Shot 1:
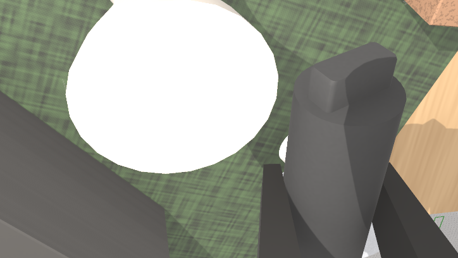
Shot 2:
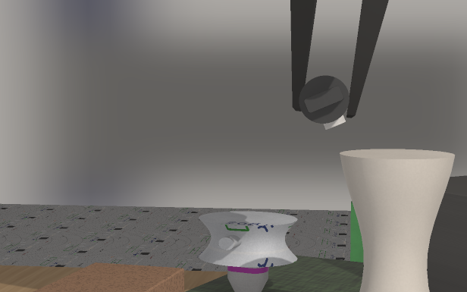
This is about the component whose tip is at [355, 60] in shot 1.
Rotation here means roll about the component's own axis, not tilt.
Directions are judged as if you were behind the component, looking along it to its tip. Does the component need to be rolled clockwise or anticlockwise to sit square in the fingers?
anticlockwise
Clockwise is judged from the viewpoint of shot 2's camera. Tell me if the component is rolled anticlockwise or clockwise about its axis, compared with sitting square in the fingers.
anticlockwise
